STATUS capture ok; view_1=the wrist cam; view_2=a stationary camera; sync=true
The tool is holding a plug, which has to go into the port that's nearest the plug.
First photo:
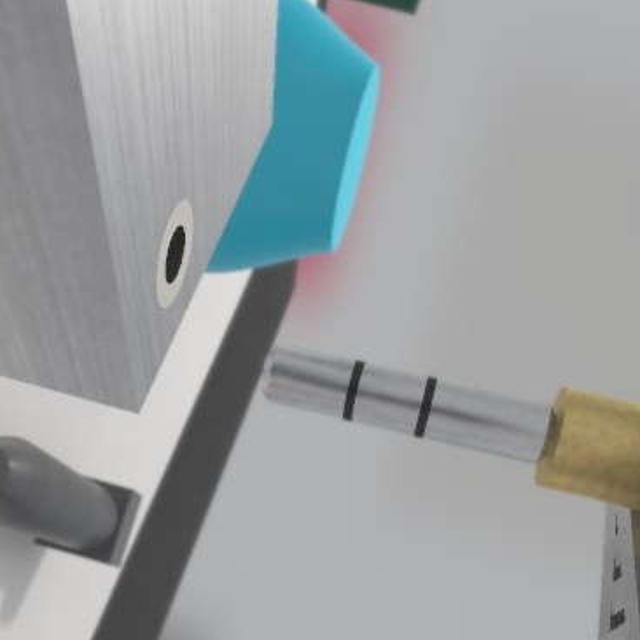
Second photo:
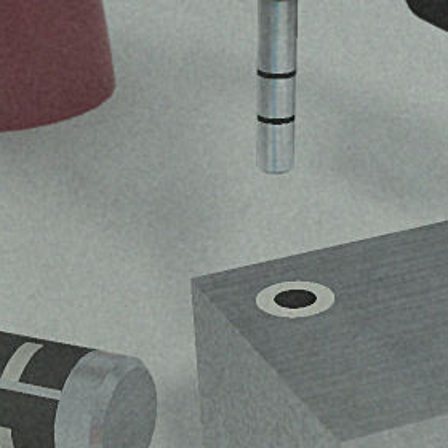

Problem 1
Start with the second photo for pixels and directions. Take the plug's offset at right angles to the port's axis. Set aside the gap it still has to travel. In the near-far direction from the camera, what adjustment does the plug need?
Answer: Move it nearer the camera.
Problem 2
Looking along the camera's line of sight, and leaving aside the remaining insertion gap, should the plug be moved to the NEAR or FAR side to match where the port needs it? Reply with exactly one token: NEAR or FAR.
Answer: NEAR
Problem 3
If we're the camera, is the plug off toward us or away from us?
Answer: away from us
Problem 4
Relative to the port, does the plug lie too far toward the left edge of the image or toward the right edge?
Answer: It lies too far toward the left edge.
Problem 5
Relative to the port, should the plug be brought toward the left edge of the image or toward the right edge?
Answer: It should be brought toward the right edge.
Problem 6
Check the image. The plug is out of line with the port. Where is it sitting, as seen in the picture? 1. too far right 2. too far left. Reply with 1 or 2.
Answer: 2
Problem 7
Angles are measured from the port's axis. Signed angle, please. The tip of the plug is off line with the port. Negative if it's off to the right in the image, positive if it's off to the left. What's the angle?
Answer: 3°
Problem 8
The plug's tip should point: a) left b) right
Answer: b
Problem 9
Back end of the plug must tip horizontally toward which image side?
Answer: Left
